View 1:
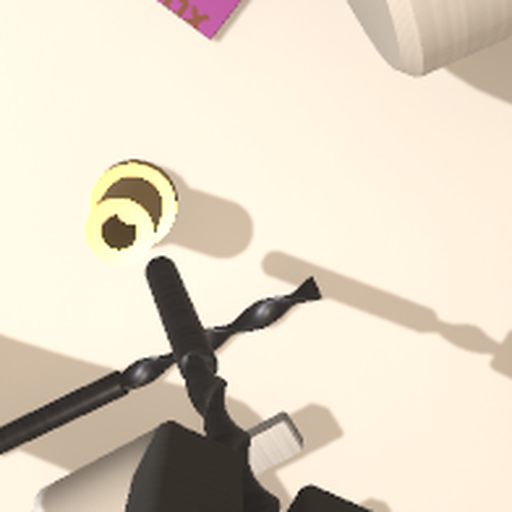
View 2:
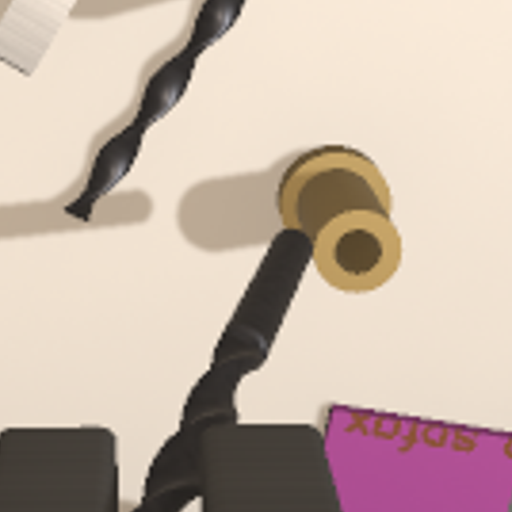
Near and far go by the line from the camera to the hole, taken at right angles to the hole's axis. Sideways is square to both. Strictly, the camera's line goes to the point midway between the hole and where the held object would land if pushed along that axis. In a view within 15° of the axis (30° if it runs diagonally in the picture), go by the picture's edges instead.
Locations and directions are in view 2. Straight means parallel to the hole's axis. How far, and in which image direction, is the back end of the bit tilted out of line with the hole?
14° to the left
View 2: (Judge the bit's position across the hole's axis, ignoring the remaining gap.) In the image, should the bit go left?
No
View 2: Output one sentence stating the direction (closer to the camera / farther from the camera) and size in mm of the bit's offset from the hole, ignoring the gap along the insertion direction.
The bit is 4.4 mm closer to the camera.
